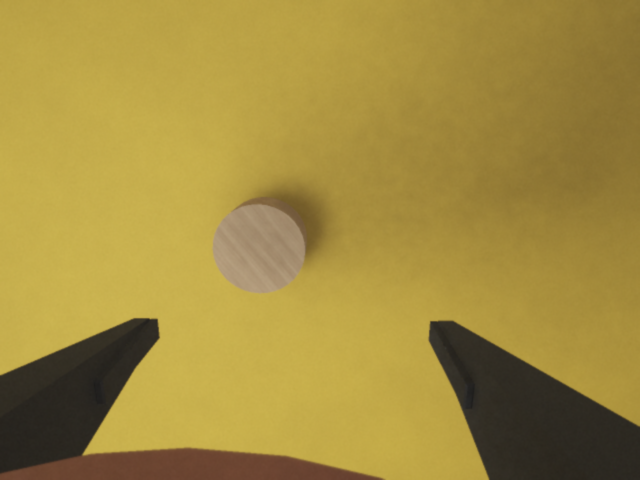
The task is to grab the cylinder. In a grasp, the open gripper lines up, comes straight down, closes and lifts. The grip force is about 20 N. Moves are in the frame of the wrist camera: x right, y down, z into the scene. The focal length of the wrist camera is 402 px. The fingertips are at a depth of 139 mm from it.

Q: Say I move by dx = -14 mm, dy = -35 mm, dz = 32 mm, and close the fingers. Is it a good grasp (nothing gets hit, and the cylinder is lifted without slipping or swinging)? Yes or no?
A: No

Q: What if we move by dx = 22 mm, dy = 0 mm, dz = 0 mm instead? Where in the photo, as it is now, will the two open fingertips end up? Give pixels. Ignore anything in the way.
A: (223, 327) and (493, 330)

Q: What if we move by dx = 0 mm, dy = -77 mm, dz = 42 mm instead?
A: (196, 135) and (403, 136)

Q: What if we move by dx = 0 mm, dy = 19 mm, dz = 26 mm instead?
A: (184, 359) and (411, 361)

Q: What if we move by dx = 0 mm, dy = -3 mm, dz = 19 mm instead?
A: (179, 308) and (415, 310)

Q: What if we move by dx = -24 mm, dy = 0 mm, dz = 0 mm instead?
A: (90, 327) and (359, 329)

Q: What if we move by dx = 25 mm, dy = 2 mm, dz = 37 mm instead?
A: (251, 314) and (464, 316)

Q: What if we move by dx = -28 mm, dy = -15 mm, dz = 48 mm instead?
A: (140, 273) and (339, 275)

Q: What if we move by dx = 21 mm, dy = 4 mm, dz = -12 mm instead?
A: (211, 350) and (506, 353)
